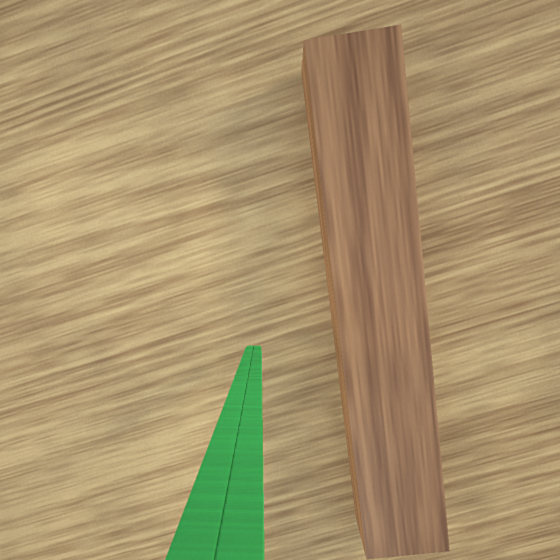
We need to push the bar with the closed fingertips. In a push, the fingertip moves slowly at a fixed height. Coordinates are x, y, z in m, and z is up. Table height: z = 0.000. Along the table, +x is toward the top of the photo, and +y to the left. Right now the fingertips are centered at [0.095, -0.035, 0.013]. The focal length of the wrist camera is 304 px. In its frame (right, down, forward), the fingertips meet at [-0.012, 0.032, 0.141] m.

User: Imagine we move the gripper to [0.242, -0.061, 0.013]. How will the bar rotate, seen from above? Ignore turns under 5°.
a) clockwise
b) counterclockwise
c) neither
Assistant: c
